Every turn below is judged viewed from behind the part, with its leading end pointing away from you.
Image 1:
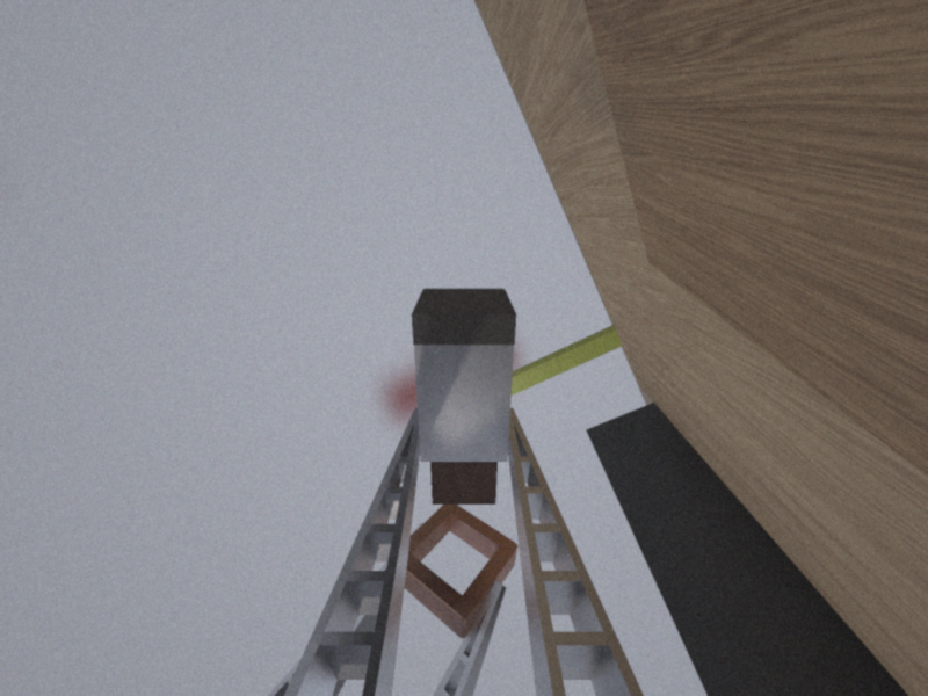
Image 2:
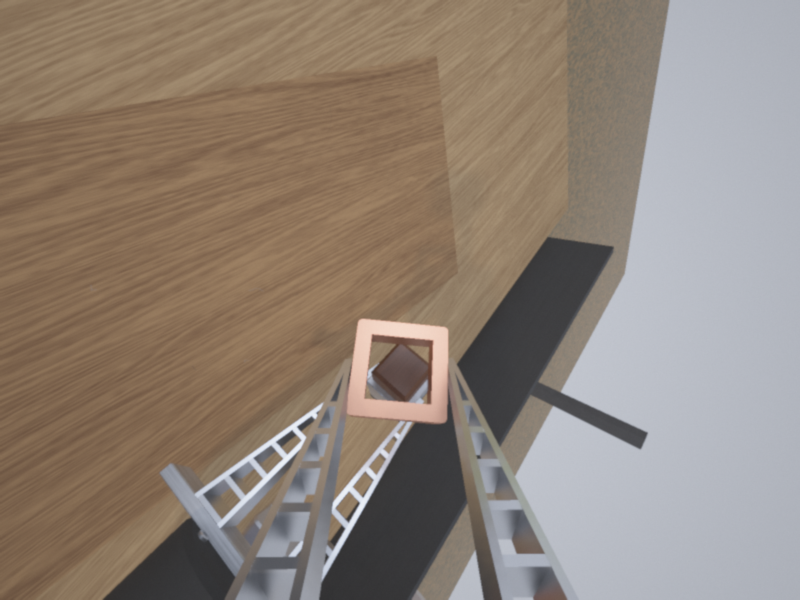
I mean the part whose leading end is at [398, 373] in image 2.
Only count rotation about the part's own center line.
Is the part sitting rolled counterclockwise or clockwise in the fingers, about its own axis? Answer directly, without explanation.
Clockwise
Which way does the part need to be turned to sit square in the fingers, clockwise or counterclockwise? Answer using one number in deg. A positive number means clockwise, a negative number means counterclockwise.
-5
